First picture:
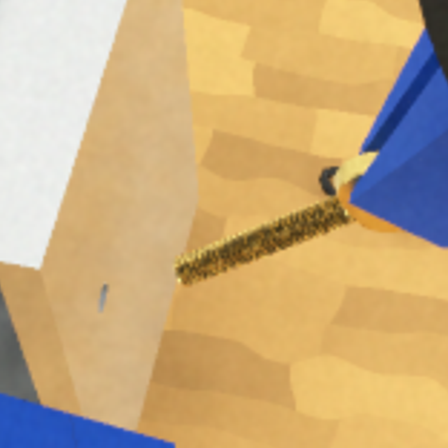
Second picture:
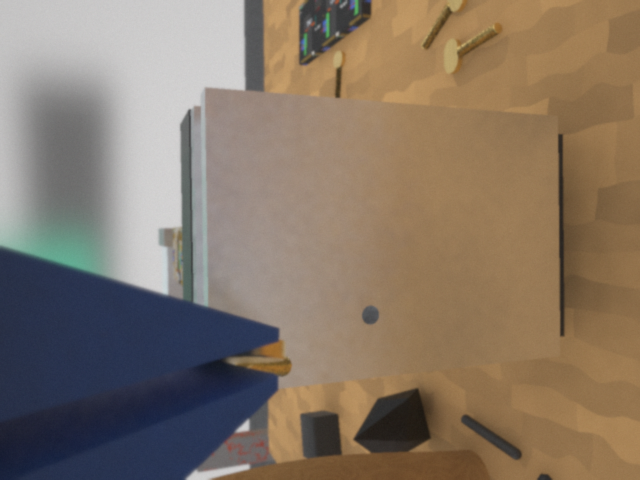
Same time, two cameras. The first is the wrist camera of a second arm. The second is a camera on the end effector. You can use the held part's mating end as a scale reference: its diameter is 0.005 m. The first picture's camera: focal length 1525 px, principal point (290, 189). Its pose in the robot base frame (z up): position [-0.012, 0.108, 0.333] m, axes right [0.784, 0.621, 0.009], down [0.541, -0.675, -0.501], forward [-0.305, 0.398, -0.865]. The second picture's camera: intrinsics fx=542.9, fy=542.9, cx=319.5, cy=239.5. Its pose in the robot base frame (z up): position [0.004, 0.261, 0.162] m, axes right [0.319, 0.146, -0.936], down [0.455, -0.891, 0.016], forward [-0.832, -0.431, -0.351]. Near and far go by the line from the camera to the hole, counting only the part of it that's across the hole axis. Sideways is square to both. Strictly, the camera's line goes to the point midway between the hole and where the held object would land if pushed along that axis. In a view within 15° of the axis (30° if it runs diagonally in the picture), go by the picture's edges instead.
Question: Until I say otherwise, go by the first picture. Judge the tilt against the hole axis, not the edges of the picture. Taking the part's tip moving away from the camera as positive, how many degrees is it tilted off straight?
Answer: 20°

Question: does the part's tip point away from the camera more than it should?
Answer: yes

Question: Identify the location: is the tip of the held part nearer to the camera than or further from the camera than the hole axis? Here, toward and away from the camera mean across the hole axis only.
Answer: nearer

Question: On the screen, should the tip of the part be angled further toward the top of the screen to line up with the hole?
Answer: Yes

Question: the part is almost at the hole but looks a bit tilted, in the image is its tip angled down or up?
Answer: its tip is angled down.

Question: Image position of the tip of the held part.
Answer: (181, 272)

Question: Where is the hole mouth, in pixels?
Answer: (102, 298)

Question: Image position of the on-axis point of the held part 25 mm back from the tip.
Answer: (327, 215)

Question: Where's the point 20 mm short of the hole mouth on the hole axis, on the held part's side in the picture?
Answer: (216, 319)

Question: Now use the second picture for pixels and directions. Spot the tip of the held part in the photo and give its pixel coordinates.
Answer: (281, 365)

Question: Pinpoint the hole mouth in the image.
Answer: (370, 315)

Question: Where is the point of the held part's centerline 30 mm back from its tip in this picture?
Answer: (243, 353)

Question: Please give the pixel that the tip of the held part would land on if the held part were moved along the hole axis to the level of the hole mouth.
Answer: (262, 351)

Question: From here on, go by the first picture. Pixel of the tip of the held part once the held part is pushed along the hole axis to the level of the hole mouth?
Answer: (70, 251)

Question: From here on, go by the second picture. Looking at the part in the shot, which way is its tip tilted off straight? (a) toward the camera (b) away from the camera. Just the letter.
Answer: b

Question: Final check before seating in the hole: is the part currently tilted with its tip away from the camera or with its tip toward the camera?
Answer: It is tilted with its tip 34° away from the camera.

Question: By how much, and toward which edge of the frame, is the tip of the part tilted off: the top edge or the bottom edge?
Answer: 3° toward the bottom edge
